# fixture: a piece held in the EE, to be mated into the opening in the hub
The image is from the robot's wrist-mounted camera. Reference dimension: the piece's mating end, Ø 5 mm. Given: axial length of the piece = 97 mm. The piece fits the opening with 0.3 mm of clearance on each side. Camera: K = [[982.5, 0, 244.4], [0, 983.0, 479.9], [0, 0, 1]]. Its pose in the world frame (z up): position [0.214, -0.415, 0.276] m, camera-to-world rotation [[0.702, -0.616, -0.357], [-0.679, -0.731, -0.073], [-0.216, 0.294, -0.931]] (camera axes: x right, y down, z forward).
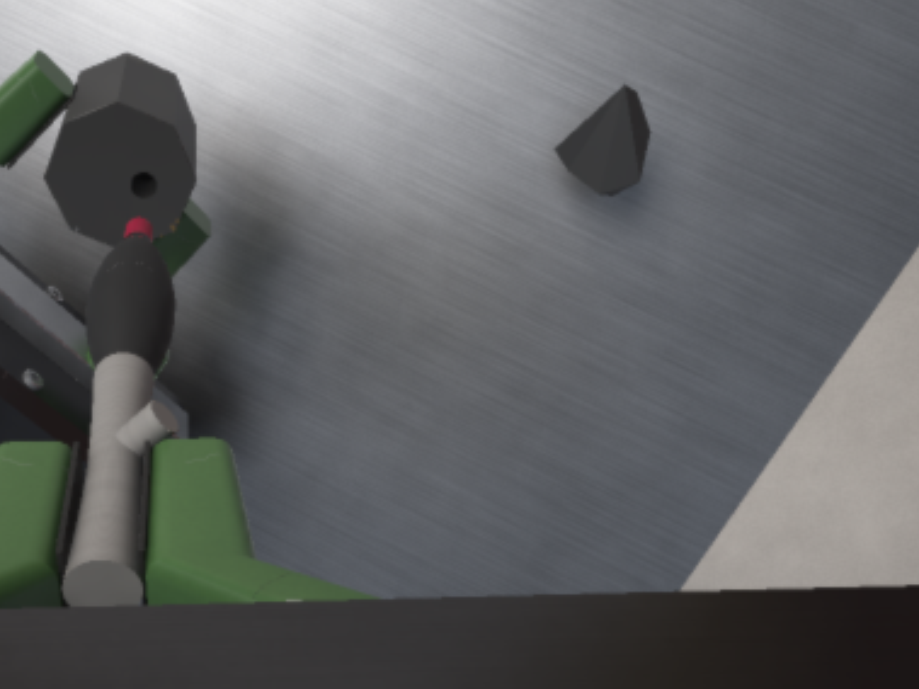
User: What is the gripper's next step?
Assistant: It's lined up and straight, so guide it straight in.

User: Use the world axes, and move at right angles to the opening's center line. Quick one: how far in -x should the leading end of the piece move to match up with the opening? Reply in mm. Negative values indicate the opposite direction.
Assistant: 0

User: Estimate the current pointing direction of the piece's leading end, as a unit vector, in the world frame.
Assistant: [0.05, 0.41, -0.91]

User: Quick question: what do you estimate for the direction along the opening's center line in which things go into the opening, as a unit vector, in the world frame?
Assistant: [0.05, 0.41, -0.91]

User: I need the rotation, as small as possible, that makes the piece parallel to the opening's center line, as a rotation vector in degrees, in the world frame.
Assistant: [0, 0, 0]

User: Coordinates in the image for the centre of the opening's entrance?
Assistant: [143, 185]

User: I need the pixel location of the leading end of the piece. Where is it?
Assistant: [139, 230]

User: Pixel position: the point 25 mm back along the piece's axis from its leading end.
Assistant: [133, 289]

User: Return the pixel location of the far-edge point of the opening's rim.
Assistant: [142, 198]

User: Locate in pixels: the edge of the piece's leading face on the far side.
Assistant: [138, 242]

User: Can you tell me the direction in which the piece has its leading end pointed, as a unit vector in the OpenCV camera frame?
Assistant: [-0.05, -0.59, 0.80]

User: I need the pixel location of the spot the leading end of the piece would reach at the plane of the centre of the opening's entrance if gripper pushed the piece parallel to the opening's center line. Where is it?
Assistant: [143, 185]

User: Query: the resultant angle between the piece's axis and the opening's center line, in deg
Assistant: 0
